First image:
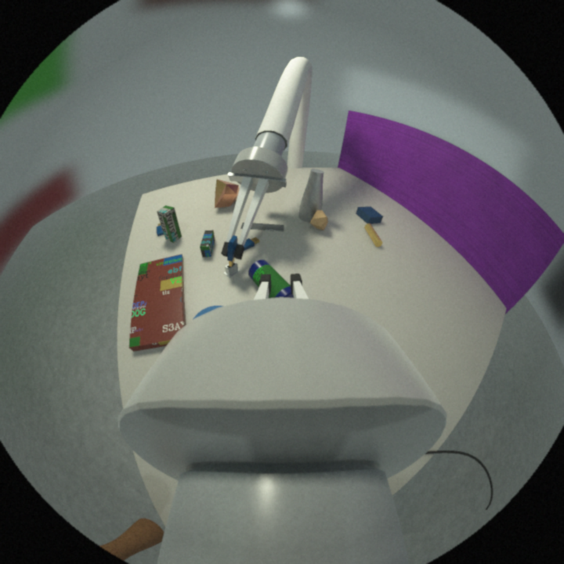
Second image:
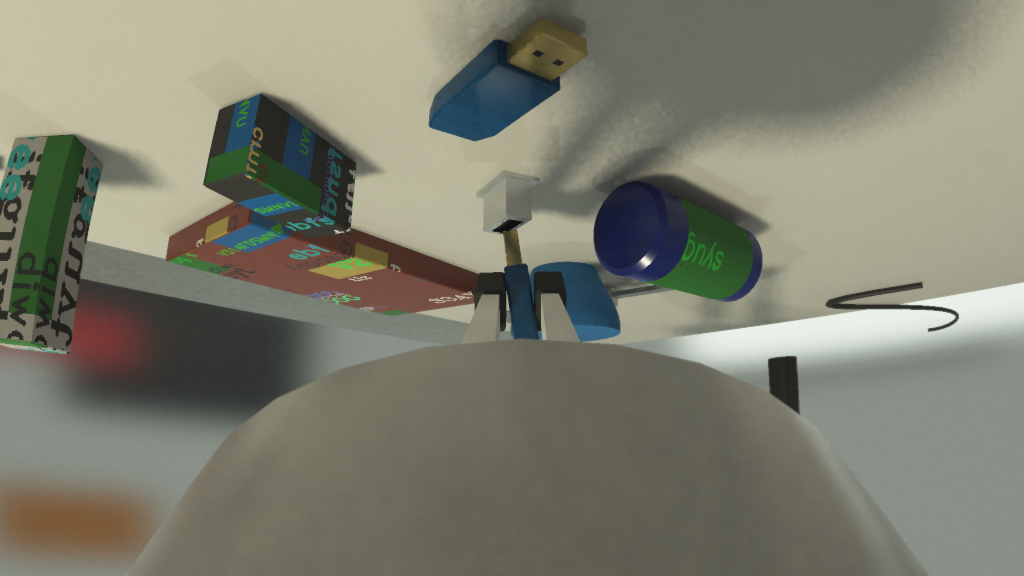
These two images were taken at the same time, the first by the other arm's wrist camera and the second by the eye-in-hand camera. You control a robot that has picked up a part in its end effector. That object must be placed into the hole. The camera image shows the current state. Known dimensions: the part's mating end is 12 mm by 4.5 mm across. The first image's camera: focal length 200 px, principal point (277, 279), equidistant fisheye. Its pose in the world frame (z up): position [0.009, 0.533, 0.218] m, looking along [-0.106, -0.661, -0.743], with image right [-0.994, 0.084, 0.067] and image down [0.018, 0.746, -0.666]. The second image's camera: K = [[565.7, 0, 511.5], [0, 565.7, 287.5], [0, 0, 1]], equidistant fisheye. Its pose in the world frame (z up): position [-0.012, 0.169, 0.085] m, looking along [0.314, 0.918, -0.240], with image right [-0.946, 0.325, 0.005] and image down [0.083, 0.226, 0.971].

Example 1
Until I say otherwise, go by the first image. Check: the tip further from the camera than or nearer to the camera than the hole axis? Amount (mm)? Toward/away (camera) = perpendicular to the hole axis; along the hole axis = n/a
0.6 mm nearer

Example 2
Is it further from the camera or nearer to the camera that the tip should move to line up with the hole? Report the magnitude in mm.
0.6 mm further

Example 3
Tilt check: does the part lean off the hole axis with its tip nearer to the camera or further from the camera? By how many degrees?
3° further

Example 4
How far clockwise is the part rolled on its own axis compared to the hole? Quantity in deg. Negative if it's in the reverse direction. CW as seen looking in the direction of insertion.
-29

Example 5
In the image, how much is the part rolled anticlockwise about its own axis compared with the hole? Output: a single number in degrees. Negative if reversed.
29

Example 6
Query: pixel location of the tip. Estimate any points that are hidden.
(231, 263)

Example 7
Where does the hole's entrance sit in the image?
(231, 265)

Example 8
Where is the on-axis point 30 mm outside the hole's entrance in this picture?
(229, 248)

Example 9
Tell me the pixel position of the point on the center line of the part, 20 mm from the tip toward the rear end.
(232, 252)

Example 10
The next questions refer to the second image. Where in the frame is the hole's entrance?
(506, 226)

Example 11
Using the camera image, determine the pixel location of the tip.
(510, 237)

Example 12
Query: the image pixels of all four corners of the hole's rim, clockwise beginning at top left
(491, 231), (508, 218), (523, 221), (504, 233)

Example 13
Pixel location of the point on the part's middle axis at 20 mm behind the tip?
(519, 297)

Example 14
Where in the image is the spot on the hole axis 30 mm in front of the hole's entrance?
(507, 318)

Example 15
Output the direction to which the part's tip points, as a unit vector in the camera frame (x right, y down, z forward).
[-0.14, -0.96, 0.26]

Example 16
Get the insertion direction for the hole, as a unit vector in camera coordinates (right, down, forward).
[-0.01, -0.97, 0.24]

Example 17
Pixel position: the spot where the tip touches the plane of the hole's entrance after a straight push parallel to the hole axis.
(510, 226)

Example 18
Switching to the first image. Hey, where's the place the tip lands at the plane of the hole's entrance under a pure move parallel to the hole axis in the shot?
(231, 265)
